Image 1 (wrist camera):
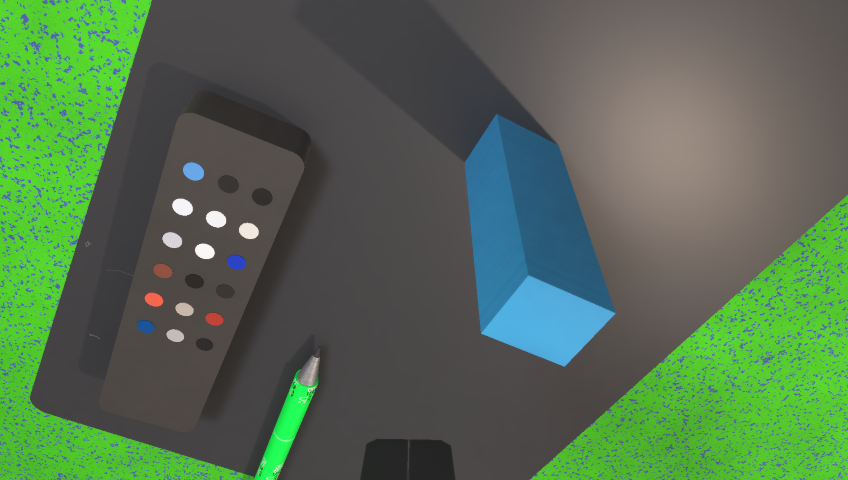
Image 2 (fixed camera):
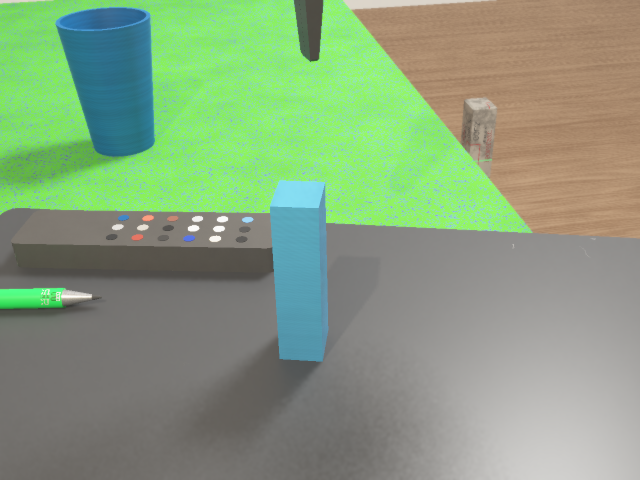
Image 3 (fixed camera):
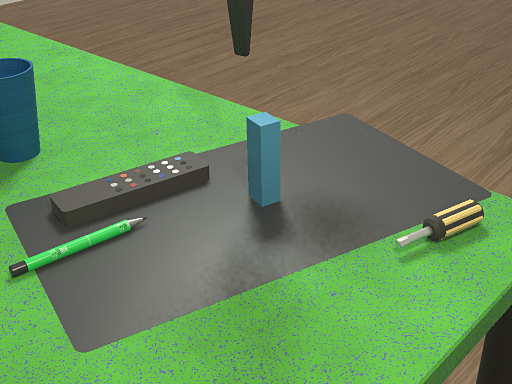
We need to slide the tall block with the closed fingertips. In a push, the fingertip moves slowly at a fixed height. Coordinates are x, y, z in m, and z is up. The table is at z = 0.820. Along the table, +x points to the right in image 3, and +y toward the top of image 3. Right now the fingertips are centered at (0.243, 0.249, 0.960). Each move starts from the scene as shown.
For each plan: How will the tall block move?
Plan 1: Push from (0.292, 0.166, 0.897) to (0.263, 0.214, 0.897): It starts to tip over.
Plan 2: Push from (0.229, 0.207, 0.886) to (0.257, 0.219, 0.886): It starts to tip over.
